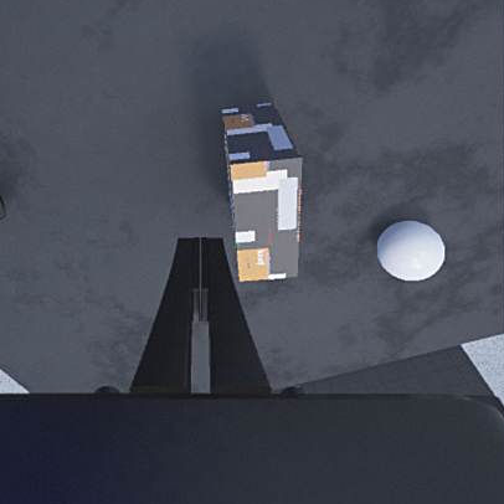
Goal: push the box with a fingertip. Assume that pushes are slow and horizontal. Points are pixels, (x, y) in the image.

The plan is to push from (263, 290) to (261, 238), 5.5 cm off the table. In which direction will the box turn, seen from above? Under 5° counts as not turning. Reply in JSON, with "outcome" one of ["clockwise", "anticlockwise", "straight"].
{"outcome": "straight"}
